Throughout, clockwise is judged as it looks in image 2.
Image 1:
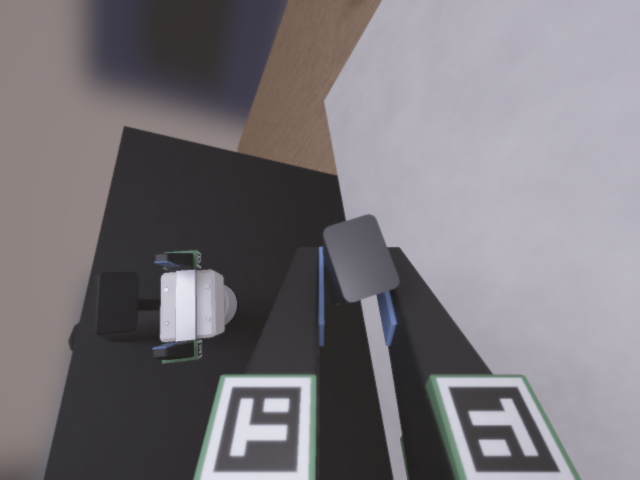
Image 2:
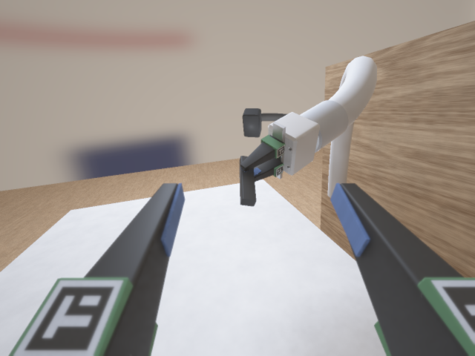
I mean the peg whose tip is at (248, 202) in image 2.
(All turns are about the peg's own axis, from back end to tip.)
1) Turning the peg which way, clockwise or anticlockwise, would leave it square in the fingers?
Anticlockwise
